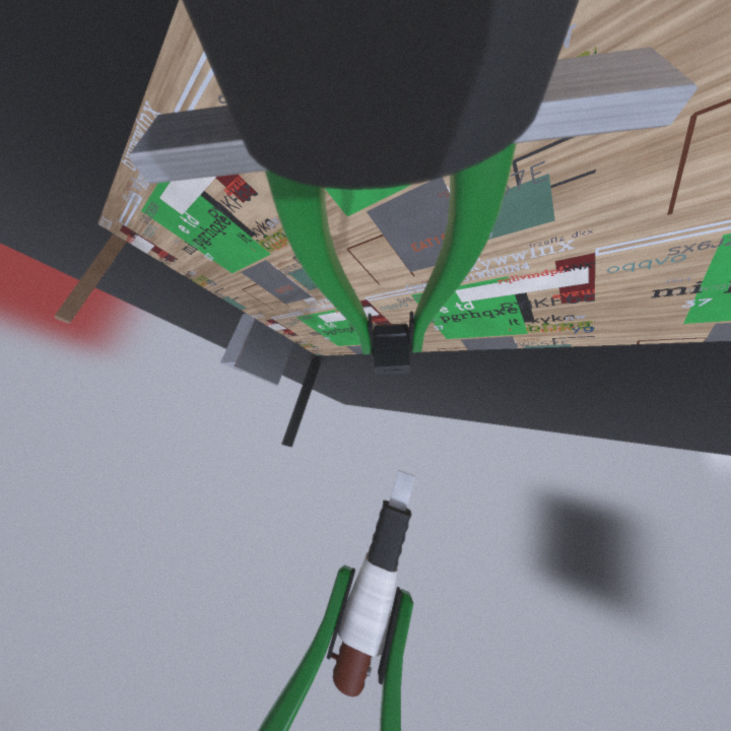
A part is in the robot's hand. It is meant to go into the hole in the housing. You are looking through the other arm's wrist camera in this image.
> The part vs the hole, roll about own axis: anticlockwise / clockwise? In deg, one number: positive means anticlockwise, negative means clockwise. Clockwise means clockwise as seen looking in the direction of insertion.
-2
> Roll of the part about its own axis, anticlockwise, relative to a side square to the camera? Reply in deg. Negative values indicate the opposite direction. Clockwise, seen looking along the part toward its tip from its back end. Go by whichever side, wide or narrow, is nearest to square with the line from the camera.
-6
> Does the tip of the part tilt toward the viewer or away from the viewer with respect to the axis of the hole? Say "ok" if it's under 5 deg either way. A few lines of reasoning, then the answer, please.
If it were straight, the part would be seen about 92° from end-on
It's seen about 100° from end-on
Its back end leans 100 - 92 = 8° away from the viewer, so its tip points toward the viewer
Answer: toward
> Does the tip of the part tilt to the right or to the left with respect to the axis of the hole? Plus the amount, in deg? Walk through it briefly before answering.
Tip at (406, 473)
50 mm back along its center line: (372, 593)
If it were straight, that would be at (413, 615)
The difference has a component of 41.3 px to the left
At about 2.54 px/mm, that's 41.3 / 2.54 = 16.3 mm
Its back end leans asin(16.3 / 50) = 19° that way, so its tip points to the right
Answer: right, 19 deg
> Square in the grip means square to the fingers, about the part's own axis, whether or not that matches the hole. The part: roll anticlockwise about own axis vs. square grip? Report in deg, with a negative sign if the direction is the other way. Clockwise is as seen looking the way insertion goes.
0
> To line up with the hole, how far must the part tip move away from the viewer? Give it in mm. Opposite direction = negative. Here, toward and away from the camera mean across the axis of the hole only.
+0.3
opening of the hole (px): (392, 370)
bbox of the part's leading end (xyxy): [398, 470, 415, 476]
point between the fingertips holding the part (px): (376, 579)
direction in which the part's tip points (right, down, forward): [0.30, -0.94, 0.14]
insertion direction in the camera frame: [0.00, -0.94, 0.33]
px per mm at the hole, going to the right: 2.0
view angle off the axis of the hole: 72 deg
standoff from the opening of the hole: 47.9 mm
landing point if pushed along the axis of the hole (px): (401, 370)
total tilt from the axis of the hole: 21 deg
